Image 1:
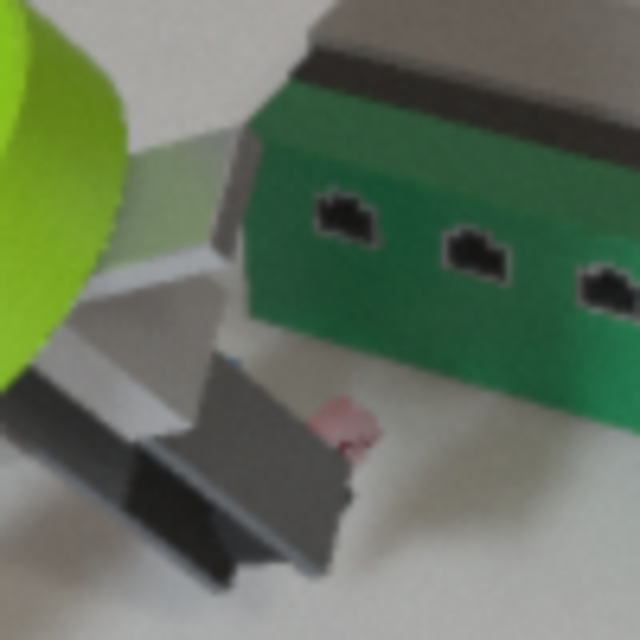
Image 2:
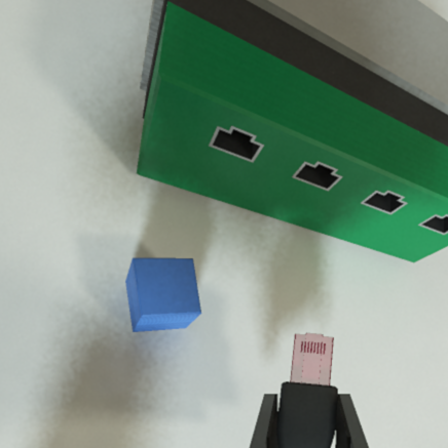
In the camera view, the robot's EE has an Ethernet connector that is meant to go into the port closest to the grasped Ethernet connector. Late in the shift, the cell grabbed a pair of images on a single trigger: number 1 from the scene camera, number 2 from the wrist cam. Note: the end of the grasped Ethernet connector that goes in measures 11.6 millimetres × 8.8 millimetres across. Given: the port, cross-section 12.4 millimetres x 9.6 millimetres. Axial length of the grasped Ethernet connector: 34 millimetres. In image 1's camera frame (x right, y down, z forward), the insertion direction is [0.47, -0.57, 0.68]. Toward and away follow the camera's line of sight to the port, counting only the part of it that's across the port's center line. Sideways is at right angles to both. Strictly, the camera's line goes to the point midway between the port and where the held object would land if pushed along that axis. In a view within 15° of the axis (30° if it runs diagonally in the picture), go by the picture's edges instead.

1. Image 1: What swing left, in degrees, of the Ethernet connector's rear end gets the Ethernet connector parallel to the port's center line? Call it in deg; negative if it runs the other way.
-2
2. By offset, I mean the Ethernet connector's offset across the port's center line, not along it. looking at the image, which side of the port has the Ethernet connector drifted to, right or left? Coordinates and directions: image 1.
right
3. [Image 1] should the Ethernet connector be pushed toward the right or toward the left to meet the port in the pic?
toward the left
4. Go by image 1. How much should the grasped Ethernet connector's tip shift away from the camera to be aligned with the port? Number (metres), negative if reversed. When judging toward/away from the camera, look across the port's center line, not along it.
0.001
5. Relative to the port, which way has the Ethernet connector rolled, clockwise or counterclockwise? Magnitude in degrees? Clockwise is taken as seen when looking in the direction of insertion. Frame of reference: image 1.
counterclockwise, 28°
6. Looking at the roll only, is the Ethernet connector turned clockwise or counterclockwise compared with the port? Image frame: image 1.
counterclockwise
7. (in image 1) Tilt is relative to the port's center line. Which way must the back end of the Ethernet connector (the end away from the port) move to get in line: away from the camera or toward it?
Toward it
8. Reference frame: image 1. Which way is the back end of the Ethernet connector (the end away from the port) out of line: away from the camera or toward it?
Away from the camera
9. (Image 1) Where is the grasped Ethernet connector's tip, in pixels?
[352, 423]
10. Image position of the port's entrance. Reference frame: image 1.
[476, 257]
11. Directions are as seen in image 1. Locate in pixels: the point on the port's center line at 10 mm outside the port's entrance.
[453, 286]
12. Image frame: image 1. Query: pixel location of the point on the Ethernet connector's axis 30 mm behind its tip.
[263, 522]
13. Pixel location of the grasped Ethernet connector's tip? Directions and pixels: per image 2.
[314, 337]
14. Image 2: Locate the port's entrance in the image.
[317, 176]
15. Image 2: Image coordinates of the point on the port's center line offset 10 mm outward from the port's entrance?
[315, 204]
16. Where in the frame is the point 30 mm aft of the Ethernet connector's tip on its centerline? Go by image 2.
[304, 438]
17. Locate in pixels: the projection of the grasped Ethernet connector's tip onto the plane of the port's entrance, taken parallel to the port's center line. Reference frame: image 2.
[321, 178]
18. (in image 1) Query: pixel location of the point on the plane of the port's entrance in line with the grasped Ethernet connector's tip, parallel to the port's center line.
[483, 259]
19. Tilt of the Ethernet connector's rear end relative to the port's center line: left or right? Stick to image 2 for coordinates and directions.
left
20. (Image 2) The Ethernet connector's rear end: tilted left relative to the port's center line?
yes
